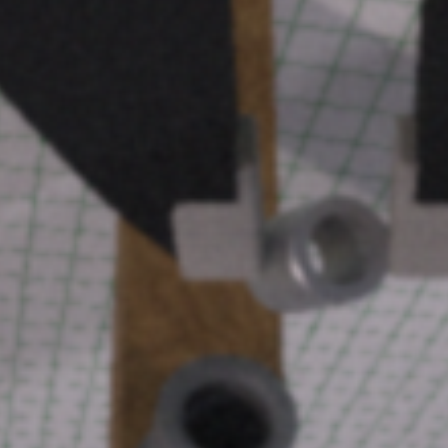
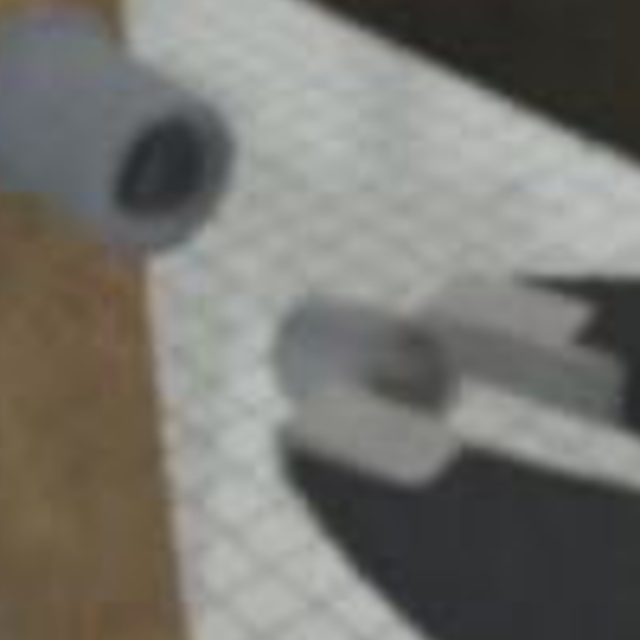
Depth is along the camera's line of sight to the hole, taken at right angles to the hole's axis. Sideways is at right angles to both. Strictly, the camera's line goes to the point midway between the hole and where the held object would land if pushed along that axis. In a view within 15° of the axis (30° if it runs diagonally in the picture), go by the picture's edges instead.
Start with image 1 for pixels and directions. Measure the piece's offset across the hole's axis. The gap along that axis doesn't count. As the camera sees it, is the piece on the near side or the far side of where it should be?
the far side
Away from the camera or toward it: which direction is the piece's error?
Away from the camera.
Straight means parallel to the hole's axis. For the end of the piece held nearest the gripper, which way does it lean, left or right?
right
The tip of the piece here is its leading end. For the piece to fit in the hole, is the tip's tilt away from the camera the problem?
Yes
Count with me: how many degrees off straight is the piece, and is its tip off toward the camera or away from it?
22 degrees, away from the camera.
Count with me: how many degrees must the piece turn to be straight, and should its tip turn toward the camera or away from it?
22 degrees, toward the camera.
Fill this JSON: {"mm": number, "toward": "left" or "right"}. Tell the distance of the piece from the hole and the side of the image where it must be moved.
{"mm": 1.1, "toward": "left"}
